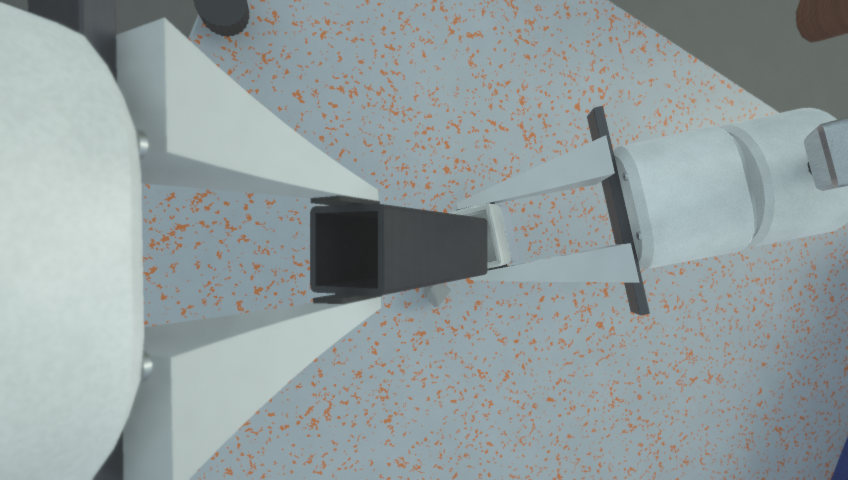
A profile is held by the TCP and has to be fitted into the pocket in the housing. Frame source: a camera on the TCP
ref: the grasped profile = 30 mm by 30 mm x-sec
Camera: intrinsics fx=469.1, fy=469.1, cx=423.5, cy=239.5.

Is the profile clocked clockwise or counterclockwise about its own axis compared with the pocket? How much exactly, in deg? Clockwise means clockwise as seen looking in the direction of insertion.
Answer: Clockwise, 11°

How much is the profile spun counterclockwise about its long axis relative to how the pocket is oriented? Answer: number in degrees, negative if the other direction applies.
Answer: -11

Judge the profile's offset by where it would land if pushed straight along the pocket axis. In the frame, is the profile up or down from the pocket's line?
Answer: It's down from the line in the frame.

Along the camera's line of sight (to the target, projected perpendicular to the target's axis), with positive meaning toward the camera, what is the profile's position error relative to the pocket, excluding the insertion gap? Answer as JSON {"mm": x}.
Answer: {"mm": 5.4}

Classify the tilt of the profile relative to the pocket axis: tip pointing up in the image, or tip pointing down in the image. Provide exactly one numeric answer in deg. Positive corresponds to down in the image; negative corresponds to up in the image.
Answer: 2

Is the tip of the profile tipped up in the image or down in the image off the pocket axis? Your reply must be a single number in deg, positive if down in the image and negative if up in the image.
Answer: 2

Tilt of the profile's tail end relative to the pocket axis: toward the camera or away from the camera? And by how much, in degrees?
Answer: 0°

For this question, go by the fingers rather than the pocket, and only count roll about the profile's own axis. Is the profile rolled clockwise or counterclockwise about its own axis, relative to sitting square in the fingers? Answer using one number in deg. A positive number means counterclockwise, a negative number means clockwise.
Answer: -2

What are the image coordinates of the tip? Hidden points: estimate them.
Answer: (460,246)

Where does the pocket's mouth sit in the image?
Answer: (465,240)

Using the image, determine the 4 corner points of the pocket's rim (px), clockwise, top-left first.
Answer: (437,220), (484,209), (495,261), (447,270)

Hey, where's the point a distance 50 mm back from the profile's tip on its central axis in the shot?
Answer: (419,247)

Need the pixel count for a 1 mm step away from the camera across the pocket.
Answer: 1.6

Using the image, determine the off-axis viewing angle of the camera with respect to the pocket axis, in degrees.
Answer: 21°

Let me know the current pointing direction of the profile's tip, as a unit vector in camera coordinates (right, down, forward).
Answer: [0.44, 0.00, 0.90]

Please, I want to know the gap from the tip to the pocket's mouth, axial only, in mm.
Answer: 23.1 mm

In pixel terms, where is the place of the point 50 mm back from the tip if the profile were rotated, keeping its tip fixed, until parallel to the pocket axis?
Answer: (419,251)

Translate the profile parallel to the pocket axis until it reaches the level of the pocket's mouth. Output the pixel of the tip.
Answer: (475,244)
